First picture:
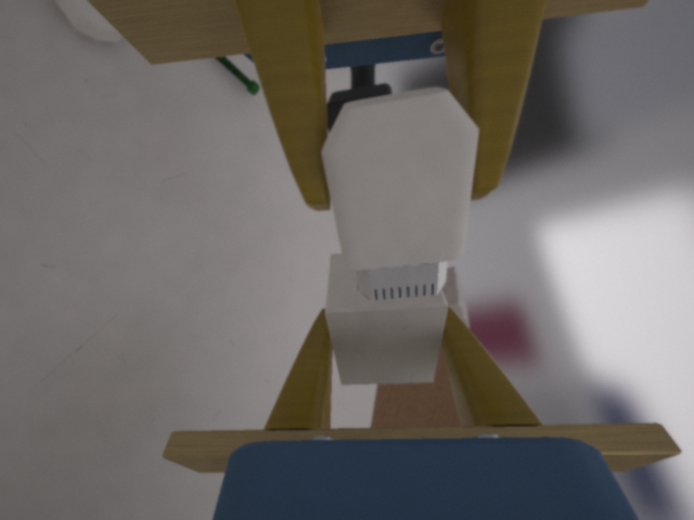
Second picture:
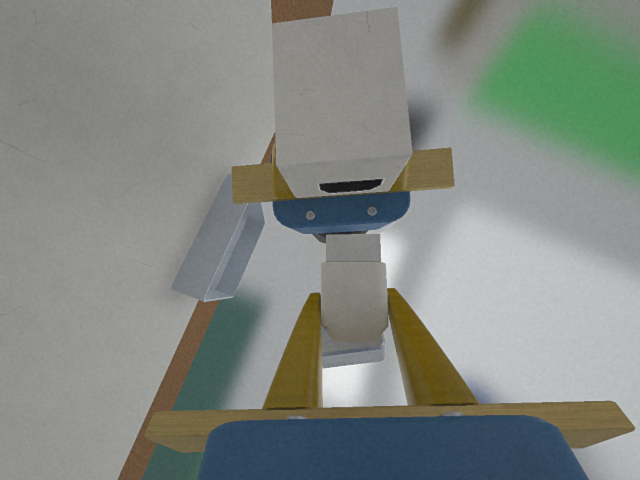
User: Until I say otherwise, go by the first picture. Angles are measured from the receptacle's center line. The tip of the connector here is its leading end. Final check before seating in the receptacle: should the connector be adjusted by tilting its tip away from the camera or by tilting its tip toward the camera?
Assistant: It should be adjusted by tilting its tip 1.8° away from the camera.
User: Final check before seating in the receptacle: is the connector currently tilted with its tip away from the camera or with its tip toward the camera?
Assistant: It is tilted with its tip 1.8° toward the camera.
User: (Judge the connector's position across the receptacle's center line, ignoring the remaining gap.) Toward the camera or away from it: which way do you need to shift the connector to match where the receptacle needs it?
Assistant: Away
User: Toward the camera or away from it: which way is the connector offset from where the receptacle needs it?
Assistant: Toward
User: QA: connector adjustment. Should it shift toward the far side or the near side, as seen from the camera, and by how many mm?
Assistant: Far side, 16.2 mm
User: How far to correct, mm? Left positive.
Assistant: 2.8 mm
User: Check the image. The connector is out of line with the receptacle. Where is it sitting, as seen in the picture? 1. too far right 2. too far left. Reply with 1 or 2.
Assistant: 1
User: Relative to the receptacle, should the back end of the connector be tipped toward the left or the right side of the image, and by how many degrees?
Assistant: Toward the right side, 3.2 degrees
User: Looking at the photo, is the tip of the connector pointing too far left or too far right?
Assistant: It's pointing too far right.
